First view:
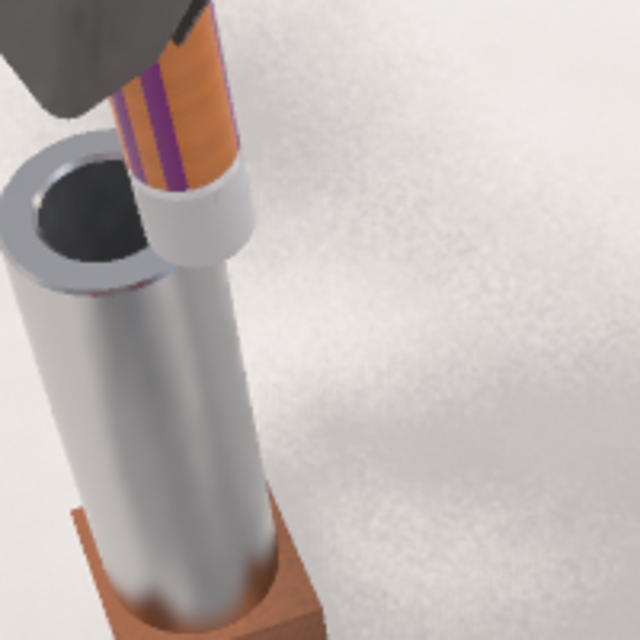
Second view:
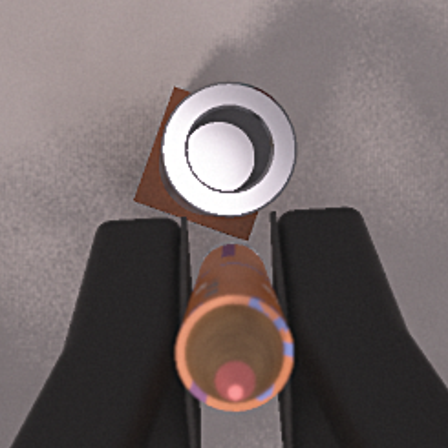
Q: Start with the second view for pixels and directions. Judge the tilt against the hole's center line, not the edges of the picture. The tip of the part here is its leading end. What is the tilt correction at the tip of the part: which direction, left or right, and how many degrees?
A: Left, 3°
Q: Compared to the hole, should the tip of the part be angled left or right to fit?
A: Left.
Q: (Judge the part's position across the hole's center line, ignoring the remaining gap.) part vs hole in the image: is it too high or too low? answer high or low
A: low
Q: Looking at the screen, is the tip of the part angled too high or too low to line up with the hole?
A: Too high
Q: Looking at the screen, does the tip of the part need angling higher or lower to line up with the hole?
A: Lower
